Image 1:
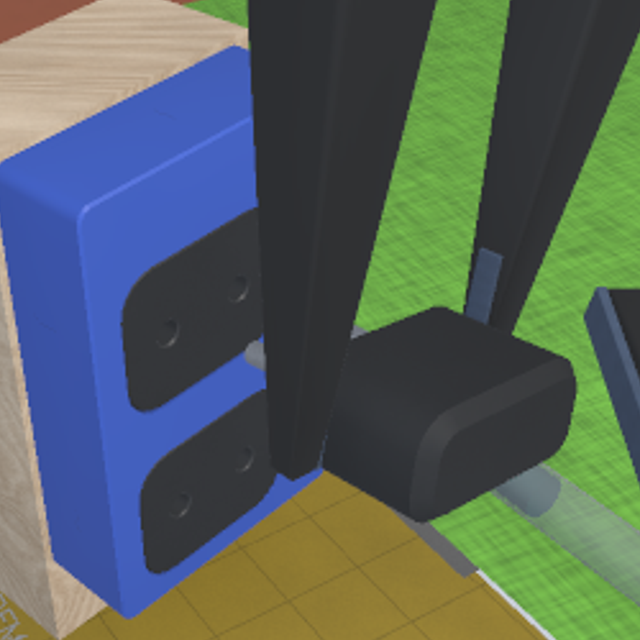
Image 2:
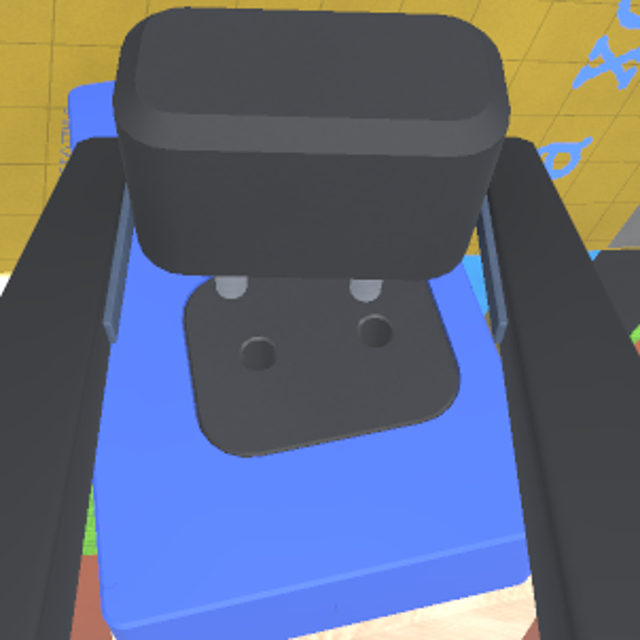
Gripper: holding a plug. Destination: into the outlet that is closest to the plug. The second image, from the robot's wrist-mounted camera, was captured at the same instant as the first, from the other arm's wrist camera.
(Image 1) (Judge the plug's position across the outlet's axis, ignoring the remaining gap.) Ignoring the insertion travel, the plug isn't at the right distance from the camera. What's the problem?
It's too far from the camera.
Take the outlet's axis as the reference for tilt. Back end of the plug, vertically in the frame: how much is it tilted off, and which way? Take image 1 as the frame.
2°, up
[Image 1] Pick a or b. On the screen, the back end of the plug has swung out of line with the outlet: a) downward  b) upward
b
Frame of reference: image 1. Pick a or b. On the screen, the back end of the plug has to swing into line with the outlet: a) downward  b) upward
a
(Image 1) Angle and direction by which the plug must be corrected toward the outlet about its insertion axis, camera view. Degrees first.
12° counterclockwise
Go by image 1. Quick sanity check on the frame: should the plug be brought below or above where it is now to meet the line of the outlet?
Below
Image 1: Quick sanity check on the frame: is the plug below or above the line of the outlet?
Above
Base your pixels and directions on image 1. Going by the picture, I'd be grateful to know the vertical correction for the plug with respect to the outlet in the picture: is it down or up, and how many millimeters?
Down, 3 mm
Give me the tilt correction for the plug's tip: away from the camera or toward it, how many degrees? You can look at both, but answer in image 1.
Toward the camera, 4°
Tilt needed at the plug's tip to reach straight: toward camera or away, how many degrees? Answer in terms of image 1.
Toward, 4°
